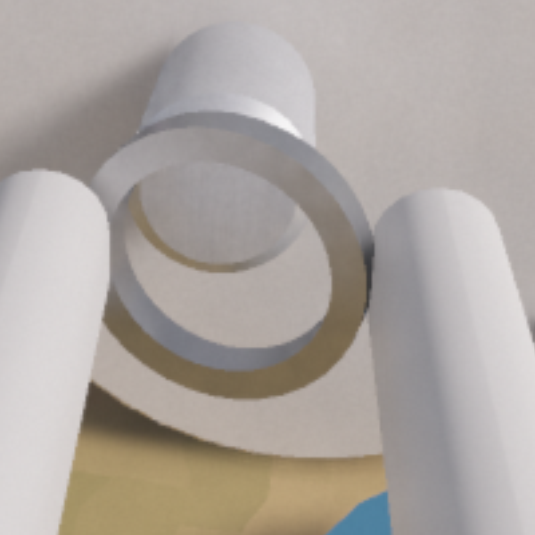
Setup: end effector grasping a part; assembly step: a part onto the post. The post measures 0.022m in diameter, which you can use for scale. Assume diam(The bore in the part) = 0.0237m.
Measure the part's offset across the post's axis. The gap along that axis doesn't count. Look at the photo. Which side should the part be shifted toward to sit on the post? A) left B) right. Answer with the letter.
A
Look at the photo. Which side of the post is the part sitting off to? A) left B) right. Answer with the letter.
B
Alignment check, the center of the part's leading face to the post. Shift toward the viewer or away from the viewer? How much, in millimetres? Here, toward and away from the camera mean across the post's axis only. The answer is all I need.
Toward, 0.6 mm
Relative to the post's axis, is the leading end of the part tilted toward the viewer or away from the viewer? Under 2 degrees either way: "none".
Toward
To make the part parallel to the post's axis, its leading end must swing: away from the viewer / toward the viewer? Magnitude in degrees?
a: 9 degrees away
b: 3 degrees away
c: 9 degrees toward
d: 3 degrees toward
a
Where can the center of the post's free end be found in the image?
(218, 190)
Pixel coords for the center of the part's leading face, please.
(230, 249)
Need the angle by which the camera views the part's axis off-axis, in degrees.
33 degrees
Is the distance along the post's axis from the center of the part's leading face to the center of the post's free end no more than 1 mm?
No
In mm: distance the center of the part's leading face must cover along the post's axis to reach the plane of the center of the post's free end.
15.3 mm
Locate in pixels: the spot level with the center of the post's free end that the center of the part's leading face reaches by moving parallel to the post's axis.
(238, 198)
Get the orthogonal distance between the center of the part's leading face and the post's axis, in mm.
2.3 mm
